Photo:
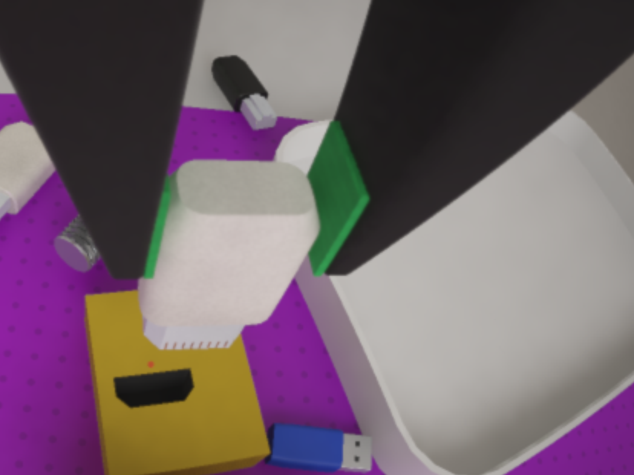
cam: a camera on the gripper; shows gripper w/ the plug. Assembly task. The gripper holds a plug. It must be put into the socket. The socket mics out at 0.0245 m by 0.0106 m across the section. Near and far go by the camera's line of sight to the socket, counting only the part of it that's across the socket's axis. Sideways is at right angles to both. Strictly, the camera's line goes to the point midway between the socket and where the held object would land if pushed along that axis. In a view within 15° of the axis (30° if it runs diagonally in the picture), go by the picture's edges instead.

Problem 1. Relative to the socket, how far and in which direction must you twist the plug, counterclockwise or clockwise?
Twist it 6° counterclockwise.
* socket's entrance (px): (155, 388)
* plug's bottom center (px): (192, 330)
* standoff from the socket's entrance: 43 mm
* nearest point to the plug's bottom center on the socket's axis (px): (176, 327)
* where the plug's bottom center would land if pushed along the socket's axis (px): (167, 391)
